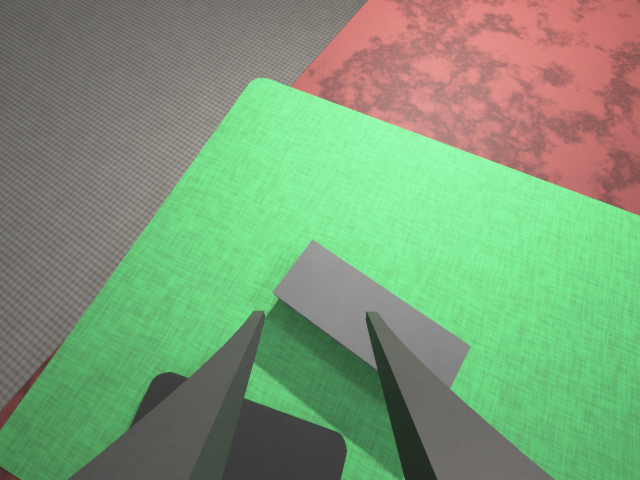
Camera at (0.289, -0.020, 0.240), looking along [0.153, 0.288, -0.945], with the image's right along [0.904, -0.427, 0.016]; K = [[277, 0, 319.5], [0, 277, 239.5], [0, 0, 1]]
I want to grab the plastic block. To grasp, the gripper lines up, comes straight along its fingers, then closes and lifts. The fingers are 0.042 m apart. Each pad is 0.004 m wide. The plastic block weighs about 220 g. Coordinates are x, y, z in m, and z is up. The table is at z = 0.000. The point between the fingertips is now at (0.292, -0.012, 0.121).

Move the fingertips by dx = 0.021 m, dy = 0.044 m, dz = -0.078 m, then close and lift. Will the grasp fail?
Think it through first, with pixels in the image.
Open fingertips: (287, 254) and (344, 254)
Their height above the table: 0.043 m
Way in: clear.
Between the pads: nothing. They close 0.006 m short of it.
Answer: Yes

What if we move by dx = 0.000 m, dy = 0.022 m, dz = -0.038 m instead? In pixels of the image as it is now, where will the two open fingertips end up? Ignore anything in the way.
(262, 283) and (336, 283)
